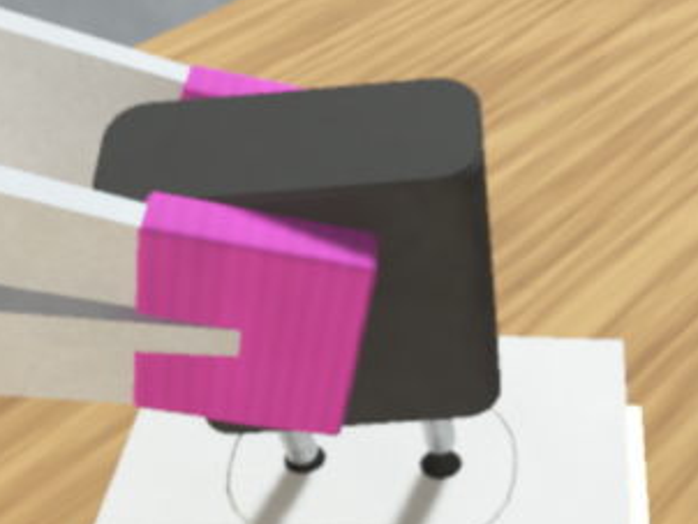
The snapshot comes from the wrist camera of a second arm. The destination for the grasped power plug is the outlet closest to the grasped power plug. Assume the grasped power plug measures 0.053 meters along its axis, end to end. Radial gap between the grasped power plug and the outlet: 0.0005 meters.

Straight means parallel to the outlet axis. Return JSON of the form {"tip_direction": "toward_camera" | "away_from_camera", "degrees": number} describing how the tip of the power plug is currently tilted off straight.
{"tip_direction": "away_from_camera", "degrees": 10}
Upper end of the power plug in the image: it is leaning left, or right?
left
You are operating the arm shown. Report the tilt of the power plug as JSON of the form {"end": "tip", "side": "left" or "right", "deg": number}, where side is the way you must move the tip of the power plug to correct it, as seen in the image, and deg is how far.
{"end": "tip", "side": "left", "deg": 5}
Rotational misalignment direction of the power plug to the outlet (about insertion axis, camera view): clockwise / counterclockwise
counterclockwise
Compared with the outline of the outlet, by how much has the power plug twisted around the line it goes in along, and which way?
Anticlockwise, 5°.
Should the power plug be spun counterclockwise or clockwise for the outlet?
Clockwise
